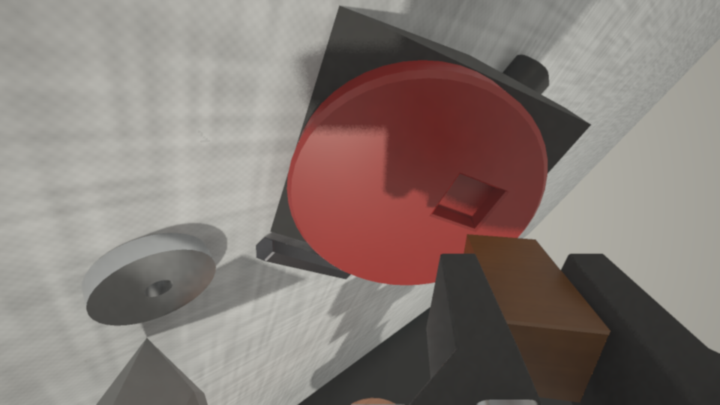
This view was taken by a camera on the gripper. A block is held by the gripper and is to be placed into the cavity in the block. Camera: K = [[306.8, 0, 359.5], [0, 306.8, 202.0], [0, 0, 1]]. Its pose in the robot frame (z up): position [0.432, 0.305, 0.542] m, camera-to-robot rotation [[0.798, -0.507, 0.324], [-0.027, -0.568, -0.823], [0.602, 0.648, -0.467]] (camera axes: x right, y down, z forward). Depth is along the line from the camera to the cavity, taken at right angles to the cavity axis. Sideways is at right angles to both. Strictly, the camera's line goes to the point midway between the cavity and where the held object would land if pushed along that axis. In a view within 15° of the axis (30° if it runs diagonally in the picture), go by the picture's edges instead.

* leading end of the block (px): [494, 263]
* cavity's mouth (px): [468, 204]
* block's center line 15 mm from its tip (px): [514, 304]
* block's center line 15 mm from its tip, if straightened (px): [518, 317]
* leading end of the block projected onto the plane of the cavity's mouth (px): [468, 204]
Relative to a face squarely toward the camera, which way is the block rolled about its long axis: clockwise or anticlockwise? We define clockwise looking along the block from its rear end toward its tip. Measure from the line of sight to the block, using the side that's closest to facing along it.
clockwise
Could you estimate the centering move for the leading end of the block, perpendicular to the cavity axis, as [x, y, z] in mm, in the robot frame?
[0.0, 0.2, -0.1]
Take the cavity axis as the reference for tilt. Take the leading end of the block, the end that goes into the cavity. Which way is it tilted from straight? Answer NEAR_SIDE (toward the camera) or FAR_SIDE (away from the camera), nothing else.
FAR_SIDE
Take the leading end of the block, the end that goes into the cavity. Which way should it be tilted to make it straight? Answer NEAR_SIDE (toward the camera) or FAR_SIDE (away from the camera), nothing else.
NEAR_SIDE
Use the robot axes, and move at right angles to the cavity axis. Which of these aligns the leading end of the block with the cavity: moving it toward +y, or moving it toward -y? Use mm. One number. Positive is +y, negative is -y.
0.2
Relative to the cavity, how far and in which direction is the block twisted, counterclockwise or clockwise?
It's twisted 22° counterclockwise.
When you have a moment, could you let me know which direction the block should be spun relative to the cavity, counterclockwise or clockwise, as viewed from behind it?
Clockwise
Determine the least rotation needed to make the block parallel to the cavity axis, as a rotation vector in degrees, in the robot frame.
[12, 6, 7]
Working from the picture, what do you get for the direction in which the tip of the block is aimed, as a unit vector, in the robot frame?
[0.59, -0.55, -0.59]
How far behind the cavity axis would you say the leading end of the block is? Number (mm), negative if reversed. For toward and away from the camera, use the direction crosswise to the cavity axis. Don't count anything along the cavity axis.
0.2
